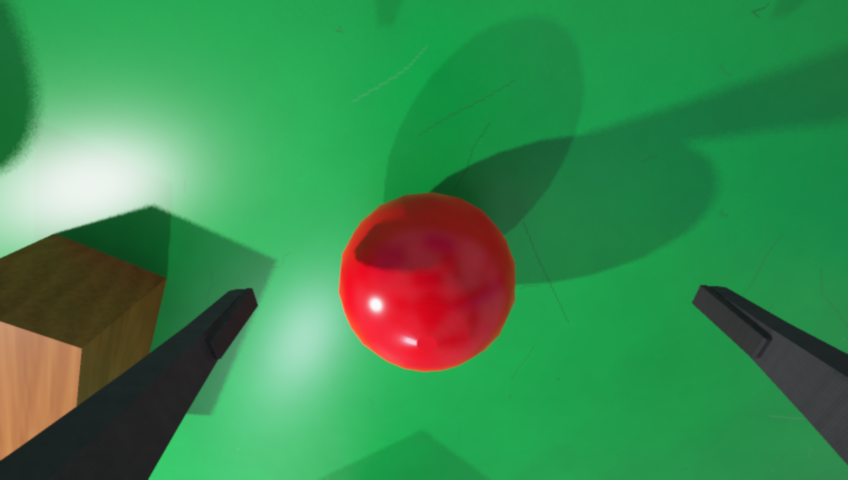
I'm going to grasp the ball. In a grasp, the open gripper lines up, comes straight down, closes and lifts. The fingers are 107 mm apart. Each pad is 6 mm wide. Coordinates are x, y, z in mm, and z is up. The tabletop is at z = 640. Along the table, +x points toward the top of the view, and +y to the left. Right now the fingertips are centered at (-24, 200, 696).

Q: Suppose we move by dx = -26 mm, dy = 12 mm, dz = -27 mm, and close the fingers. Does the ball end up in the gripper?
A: Yes
